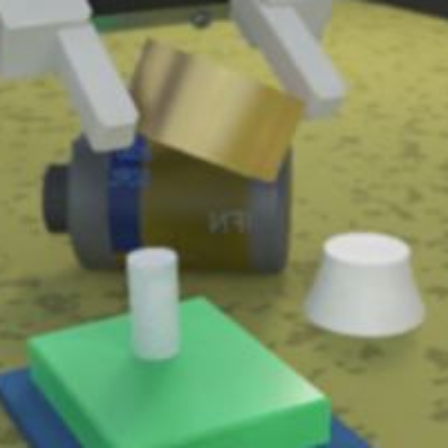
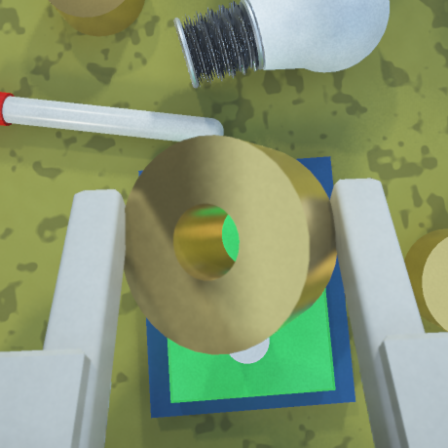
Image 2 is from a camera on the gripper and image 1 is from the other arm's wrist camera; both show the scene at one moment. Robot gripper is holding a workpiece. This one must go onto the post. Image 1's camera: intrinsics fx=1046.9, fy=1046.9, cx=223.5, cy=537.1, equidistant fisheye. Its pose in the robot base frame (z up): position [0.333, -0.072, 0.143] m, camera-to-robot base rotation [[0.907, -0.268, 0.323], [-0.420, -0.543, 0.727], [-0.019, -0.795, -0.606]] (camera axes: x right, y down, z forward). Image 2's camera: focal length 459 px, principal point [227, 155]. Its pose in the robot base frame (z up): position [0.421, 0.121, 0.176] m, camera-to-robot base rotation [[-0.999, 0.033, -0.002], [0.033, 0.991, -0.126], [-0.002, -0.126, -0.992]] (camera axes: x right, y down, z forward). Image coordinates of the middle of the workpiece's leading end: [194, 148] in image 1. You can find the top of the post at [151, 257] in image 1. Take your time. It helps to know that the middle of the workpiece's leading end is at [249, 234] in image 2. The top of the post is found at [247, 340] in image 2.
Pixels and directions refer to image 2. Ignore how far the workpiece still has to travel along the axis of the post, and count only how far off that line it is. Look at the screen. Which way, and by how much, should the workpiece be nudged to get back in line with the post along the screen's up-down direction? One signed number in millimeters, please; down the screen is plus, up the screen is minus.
+29.7 mm
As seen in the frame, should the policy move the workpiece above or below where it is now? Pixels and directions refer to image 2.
Below
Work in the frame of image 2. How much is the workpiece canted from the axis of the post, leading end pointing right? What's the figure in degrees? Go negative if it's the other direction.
27
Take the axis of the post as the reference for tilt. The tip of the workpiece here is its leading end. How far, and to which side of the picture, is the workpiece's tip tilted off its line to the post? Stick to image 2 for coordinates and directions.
27° to the right
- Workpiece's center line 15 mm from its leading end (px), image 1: [222, 83]
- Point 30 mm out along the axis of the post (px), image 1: [145, 141]
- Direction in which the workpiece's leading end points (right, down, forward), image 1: [-0.39, 0.83, 0.39]
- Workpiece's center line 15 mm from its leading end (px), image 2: [214, 240]
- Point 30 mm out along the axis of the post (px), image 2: [252, 380]
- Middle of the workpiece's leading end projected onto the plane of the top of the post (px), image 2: [243, 229]
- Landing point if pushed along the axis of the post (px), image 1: [199, 300]
